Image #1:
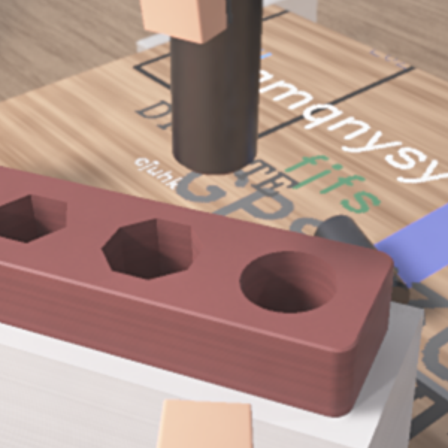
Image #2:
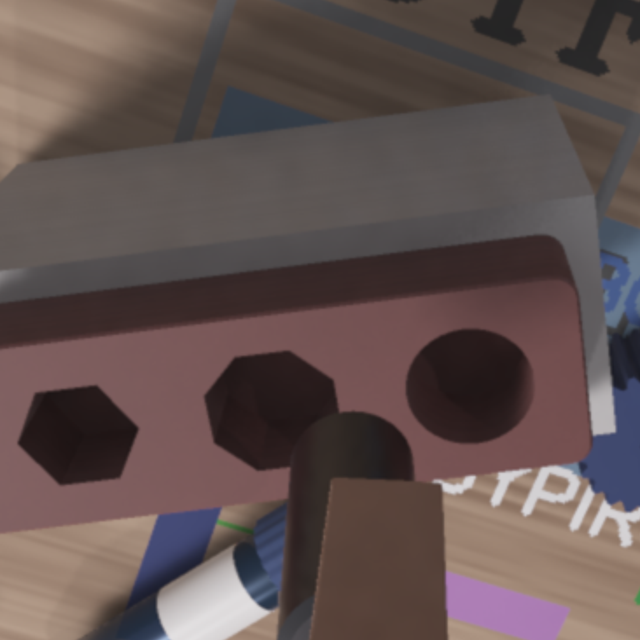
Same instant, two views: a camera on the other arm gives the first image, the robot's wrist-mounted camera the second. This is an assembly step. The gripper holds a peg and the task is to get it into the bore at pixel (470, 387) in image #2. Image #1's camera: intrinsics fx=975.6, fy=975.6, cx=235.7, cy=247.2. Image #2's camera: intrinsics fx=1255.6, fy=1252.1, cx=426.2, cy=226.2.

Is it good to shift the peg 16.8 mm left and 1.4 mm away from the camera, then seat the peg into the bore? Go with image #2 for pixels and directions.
No. That move goes the wrong way. Swing the peg's rear end 2.6 degrees left, pivoting on its tip. Shift the peg 16.8 mm right and 1.4 mm away from the camera. Then slide it straight in.

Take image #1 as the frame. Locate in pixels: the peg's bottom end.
(214, 156)

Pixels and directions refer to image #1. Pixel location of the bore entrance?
(288, 280)

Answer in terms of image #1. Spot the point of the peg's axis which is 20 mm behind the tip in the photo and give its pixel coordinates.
(215, 59)

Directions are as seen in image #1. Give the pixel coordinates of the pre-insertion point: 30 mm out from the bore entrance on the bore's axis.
(290, 148)

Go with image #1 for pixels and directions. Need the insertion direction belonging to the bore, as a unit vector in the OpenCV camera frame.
[0.02, 0.80, 0.60]

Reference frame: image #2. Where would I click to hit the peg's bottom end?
(352, 461)

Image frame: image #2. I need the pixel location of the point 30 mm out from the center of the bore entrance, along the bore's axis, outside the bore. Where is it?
(481, 497)

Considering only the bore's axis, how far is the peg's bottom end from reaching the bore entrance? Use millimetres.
23.0 mm

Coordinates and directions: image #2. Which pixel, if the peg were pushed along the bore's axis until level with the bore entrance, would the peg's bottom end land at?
(358, 380)

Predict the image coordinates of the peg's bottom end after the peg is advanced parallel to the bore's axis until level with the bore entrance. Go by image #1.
(218, 252)

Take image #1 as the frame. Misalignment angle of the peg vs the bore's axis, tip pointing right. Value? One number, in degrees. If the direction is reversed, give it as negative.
-2.7
